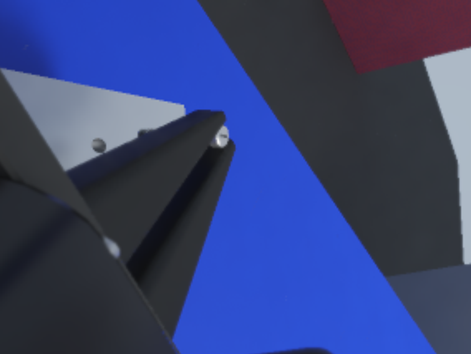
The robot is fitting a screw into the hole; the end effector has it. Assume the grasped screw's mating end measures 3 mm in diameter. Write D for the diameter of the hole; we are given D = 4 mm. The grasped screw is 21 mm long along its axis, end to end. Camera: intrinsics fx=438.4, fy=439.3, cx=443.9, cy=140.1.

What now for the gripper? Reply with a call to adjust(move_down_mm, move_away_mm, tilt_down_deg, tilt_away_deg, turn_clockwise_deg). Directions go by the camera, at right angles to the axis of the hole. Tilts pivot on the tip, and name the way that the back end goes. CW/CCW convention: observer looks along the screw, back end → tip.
adjust(0.3, -0.8, -14, -7, 0)
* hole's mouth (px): (99, 145)
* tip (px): (140, 134)
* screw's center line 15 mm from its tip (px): (200, 135)
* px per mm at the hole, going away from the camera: 3.6
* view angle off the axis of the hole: 44 degrees
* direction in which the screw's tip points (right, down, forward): [-1.00, -0.02, 0.00]
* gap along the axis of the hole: 12 mm
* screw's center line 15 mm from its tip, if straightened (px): (192, 122)
